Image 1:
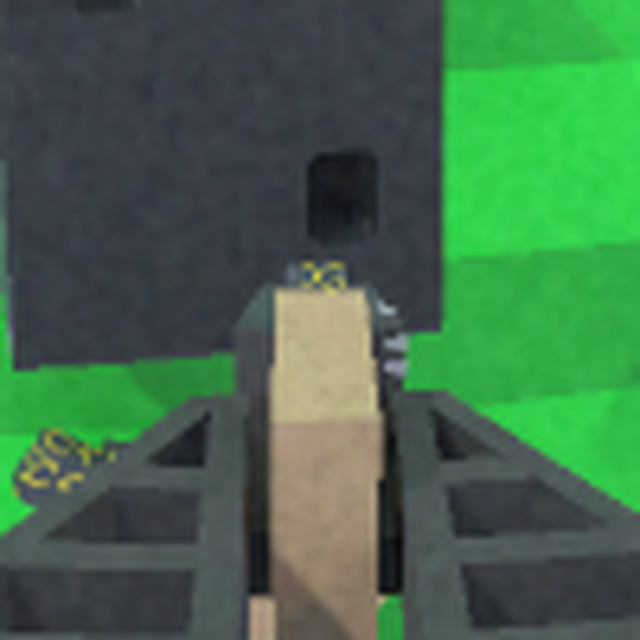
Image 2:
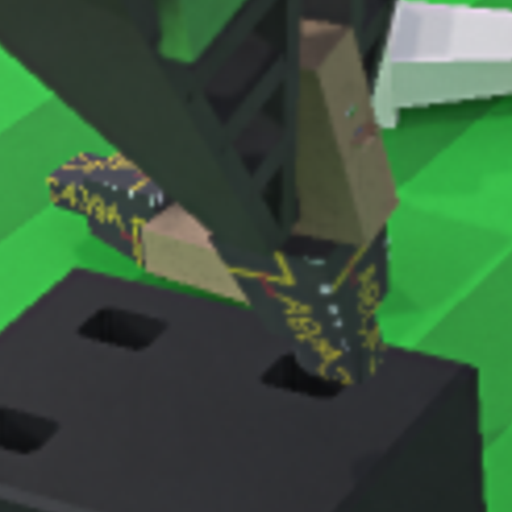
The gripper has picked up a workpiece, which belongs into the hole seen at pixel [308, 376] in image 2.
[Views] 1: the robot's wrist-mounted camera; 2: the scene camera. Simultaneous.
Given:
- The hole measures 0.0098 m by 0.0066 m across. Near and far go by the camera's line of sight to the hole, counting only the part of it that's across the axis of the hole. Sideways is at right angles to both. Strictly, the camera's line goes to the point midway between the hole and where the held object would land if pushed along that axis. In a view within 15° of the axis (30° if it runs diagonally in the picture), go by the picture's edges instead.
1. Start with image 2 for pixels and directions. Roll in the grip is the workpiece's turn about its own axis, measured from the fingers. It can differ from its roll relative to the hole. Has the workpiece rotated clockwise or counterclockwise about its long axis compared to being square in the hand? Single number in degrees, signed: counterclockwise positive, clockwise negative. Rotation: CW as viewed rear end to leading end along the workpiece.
-1
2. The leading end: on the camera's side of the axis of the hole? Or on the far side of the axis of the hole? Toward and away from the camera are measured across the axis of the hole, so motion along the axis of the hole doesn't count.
Camera's side
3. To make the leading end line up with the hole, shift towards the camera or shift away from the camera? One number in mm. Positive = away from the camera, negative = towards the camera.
7.6
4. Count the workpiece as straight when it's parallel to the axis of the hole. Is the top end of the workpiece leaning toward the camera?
Yes
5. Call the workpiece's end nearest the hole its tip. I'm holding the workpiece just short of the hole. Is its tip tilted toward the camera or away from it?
Away from the camera.
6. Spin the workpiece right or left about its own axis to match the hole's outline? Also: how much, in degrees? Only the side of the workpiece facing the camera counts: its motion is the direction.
Right, 1°
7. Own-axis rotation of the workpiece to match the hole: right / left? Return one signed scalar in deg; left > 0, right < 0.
-1
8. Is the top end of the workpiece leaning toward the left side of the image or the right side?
Left side
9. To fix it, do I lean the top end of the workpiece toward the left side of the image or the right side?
Right side
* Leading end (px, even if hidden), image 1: (314, 302)
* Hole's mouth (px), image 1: (343, 199)
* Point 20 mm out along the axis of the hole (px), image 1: (401, 285)
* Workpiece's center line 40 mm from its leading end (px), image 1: (323, 513)
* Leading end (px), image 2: (344, 364)
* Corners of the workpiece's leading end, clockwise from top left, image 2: (325, 342), (384, 355), (363, 385), (304, 372)
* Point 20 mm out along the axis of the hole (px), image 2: (294, 221)
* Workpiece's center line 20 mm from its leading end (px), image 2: (303, 225)
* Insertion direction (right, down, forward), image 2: [0.04, 0.92, 0.40]
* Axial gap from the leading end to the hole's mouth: 6.2 mm
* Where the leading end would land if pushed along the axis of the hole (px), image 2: (348, 411)
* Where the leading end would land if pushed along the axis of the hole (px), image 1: (299, 275)
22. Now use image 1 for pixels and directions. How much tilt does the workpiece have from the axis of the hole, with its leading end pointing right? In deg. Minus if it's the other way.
9
